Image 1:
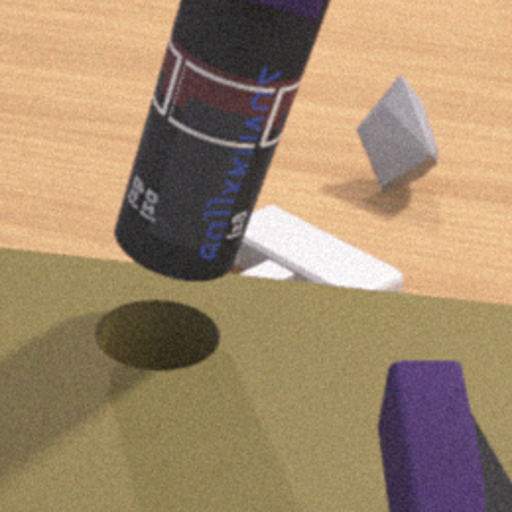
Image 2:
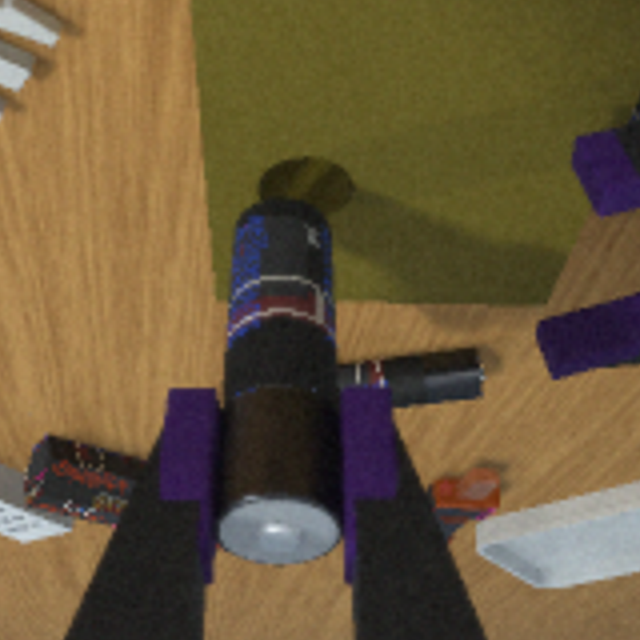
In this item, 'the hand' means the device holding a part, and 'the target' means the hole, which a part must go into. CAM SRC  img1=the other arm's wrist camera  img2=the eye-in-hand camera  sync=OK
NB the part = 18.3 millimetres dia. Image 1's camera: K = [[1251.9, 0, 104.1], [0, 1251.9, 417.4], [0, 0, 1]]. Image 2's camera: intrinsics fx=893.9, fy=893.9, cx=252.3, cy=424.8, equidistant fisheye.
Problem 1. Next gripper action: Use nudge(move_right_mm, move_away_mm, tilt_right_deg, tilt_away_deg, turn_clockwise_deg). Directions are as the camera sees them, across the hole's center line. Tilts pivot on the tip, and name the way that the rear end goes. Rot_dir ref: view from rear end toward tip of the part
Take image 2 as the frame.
nudge(4.6, 1.4, 1, 13, 0)
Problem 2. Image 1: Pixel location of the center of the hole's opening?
(157, 333)
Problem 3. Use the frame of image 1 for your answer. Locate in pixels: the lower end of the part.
(173, 246)
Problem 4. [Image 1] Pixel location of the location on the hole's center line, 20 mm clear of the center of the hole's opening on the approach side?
(162, 215)
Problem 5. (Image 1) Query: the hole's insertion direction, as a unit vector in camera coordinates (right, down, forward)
[-0.01, 0.79, 0.62]
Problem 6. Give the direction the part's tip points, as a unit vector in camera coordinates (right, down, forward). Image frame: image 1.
[-0.24, 0.74, 0.62]
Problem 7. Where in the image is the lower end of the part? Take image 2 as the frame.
(282, 235)
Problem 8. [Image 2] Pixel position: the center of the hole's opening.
(305, 189)
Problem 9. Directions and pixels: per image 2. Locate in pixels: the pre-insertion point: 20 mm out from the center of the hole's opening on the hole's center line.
(308, 271)
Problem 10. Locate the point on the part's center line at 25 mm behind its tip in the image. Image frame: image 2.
(281, 329)
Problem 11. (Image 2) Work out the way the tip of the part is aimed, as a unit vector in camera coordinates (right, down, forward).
[0.03, -0.78, 0.63]
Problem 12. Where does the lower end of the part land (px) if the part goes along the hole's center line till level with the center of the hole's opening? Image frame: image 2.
(282, 185)
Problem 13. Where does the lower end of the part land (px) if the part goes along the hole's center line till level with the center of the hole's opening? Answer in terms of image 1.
(170, 318)
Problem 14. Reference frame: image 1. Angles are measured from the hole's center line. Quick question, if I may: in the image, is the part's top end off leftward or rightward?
It is off 13° rightward.
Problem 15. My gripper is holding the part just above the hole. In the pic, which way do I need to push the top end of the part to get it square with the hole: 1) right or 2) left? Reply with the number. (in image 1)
2
